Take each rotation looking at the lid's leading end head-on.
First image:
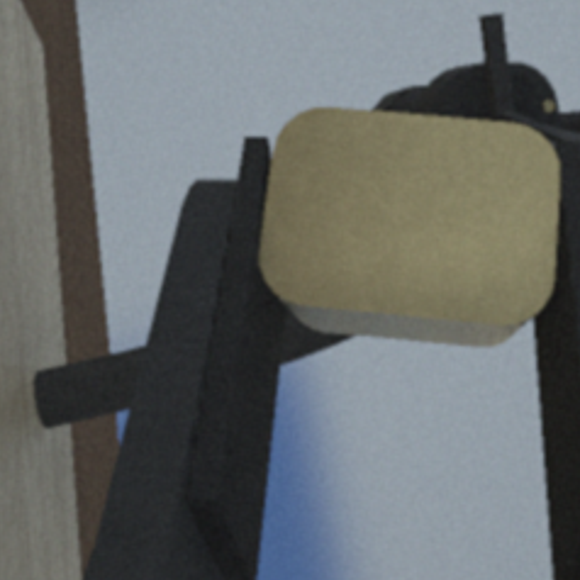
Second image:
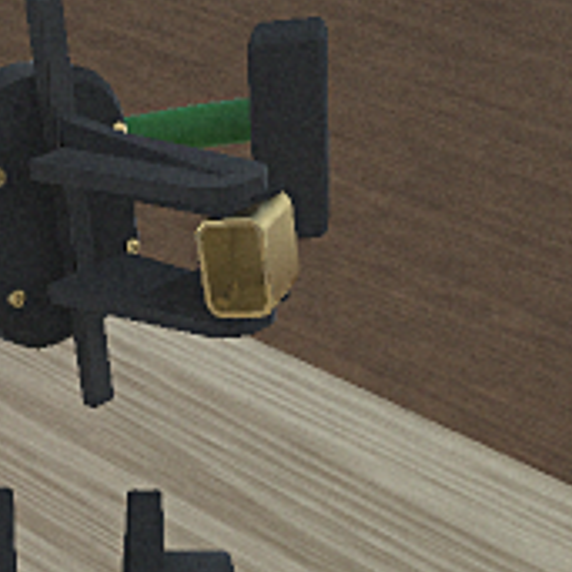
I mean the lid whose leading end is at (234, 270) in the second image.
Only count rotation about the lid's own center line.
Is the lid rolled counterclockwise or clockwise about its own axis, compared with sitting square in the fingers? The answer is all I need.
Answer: Counterclockwise

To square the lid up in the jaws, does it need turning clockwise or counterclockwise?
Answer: Clockwise
